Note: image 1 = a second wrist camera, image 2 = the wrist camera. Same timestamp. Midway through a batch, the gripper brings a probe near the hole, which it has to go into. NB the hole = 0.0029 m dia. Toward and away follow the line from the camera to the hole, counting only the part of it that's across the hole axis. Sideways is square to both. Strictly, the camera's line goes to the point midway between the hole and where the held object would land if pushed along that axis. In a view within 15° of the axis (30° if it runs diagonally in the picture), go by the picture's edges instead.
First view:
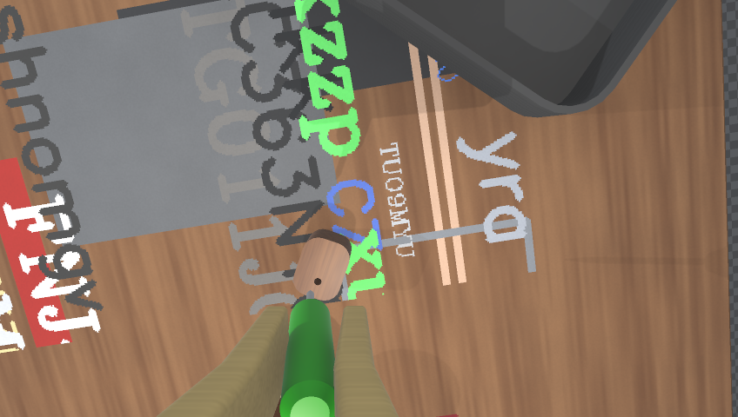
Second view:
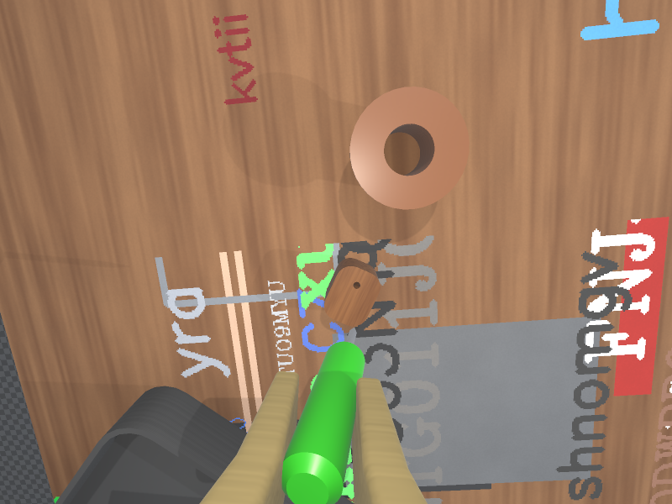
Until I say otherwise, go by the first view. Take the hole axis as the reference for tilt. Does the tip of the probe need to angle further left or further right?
Further right

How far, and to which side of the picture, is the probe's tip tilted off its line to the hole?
8° to the left

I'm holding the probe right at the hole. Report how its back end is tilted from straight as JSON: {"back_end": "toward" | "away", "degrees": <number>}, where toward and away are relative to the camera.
{"back_end": "toward", "degrees": 4}

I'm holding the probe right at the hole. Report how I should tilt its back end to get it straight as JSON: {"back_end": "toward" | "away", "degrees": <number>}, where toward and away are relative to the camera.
{"back_end": "away", "degrees": 4}

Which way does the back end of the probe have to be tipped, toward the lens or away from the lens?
Away from the lens

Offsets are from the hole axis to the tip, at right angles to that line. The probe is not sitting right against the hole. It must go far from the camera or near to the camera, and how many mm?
Far from the camera, by 6.6 mm.

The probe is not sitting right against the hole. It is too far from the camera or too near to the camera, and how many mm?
Too near to the camera, by 6.6 mm.

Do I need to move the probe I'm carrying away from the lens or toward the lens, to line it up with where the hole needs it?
I need to move it away from the lens.
